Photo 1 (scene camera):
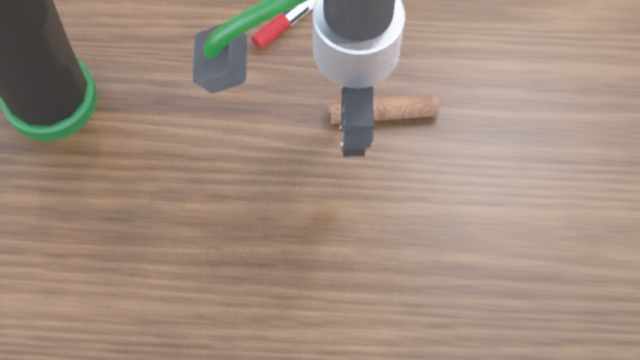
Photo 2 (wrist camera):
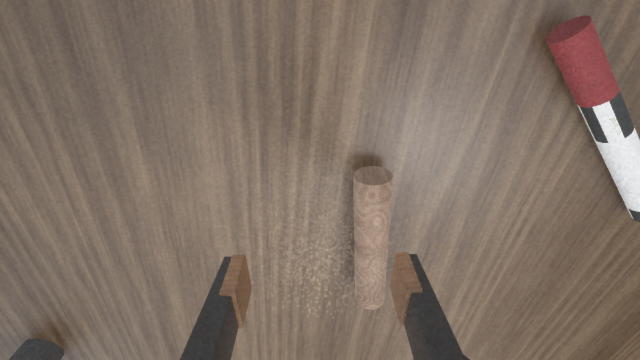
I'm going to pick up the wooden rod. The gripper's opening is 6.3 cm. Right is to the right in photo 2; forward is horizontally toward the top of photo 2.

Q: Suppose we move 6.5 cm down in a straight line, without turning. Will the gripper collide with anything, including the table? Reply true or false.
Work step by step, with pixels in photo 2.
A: Path of the gripper's tip: (320, 270) to (319, 191)
Height above the table: 6.3 cm to -0.2 cm
After 4.1 cm, a finger hits the wooden rod at (375, 227).
Answer: true
